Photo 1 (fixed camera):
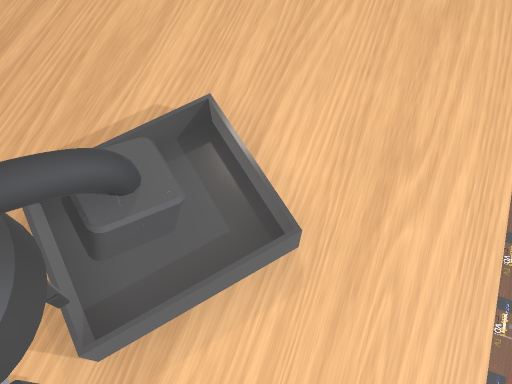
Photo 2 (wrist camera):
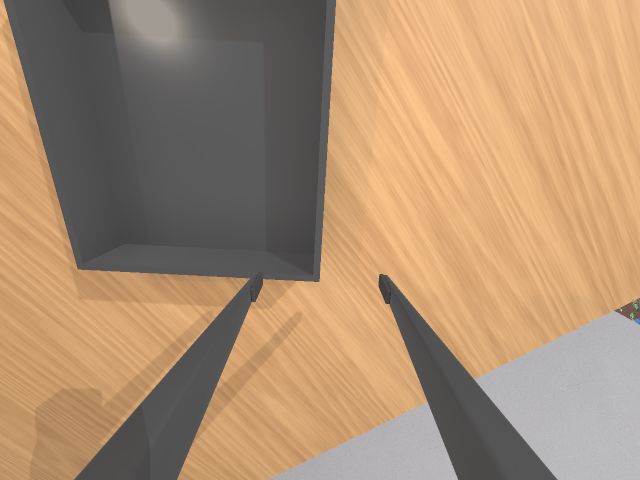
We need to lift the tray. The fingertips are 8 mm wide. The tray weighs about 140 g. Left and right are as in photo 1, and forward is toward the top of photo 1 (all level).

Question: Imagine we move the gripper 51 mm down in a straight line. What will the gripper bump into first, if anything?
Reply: The tray
